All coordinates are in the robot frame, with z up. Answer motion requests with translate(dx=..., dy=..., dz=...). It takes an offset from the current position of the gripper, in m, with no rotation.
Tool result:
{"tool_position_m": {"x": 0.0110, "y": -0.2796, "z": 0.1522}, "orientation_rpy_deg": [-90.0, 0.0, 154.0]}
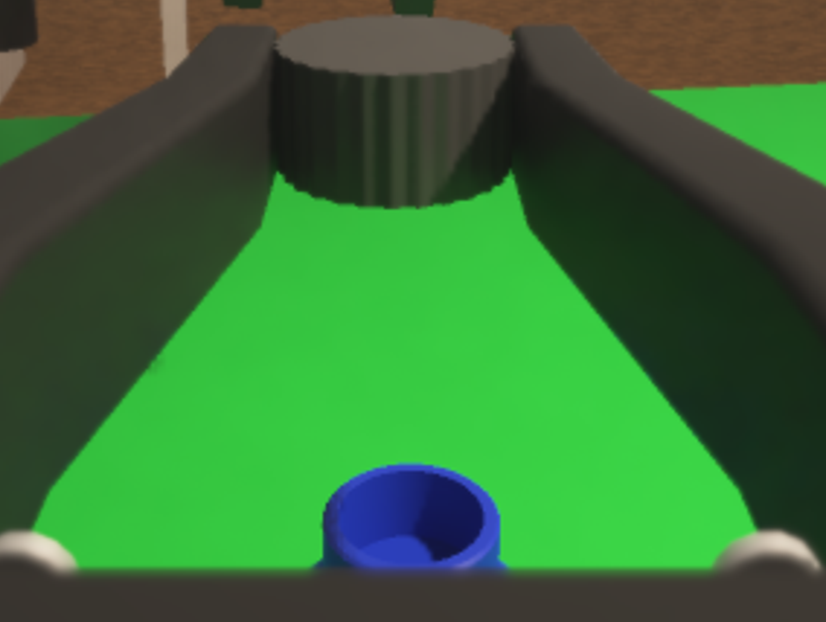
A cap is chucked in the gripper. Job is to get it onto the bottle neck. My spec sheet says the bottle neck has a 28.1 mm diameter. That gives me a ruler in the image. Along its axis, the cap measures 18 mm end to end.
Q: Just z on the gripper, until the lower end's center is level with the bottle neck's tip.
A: translate(dx=0.0000, dy=0.0000, dz=-0.0581)
